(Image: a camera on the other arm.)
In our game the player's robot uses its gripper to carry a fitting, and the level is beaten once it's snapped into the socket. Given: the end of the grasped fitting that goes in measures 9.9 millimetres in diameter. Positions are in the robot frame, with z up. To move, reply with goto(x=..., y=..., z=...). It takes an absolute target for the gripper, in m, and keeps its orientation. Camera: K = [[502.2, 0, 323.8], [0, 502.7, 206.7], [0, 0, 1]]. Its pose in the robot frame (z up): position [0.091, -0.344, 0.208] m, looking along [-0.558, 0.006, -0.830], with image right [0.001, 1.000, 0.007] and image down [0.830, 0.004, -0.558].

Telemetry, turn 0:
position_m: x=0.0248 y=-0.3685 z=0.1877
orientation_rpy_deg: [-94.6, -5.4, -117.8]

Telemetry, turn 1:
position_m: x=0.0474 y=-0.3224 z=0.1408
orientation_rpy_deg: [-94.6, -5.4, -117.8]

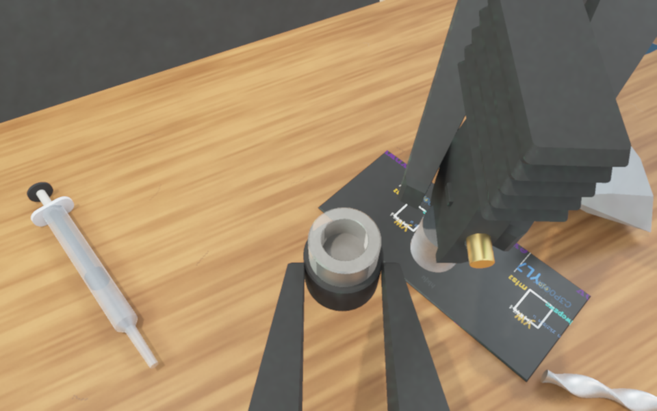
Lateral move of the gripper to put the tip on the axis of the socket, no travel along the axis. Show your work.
Now at x=0.0474 y=-0.3224 z=0.1408
Move by x=-0.0106 y=-0.0172 z=0.0007
x: 0.0474 - 0.0106 = 0.0368
y: -0.3224 - 0.0172 = -0.3396
z: 0.1408 + 0.0007 = 0.1415
Final answer: goto(x=0.0368, y=-0.3396, z=0.1415)
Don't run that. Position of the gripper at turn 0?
x=0.0248 y=-0.3685 z=0.1877
